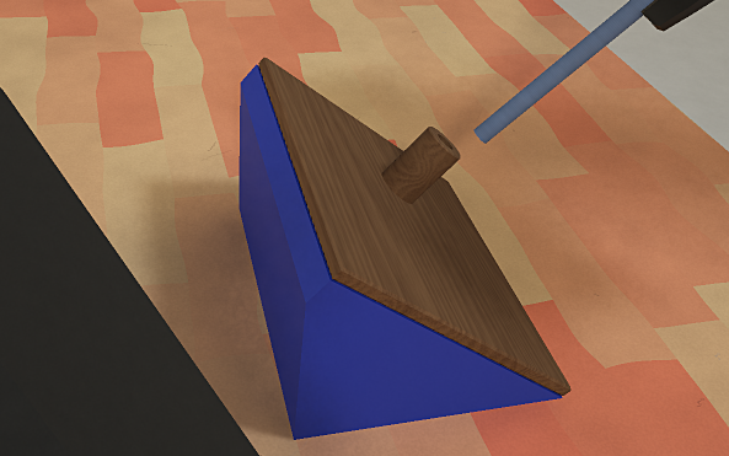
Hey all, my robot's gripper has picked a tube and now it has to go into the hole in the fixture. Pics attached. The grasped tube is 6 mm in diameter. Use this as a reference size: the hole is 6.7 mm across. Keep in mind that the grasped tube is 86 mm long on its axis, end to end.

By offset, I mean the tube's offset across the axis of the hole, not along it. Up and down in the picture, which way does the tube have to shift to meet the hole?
Up

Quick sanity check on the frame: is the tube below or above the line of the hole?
Below

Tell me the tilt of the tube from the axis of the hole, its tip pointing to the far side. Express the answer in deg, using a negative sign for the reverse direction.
2

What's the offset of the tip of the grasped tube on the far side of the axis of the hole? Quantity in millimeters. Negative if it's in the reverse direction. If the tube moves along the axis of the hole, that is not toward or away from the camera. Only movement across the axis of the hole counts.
10.6

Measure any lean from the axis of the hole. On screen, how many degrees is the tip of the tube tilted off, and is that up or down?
4°, up

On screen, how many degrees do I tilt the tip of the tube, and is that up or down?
4°, down

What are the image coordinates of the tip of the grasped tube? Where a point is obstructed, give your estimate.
(479, 136)

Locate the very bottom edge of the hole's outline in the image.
(452, 149)

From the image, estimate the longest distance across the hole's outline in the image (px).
21

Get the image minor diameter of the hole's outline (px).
4

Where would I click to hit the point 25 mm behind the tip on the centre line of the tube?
(541, 86)

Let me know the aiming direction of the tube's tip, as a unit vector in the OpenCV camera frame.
[-0.68, 0.62, 0.39]

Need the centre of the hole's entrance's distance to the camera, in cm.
25.0 cm

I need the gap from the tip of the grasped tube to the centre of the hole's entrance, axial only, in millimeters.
7.2

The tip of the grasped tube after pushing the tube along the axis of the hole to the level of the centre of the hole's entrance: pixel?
(463, 151)

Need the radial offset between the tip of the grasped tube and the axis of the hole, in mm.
12.4
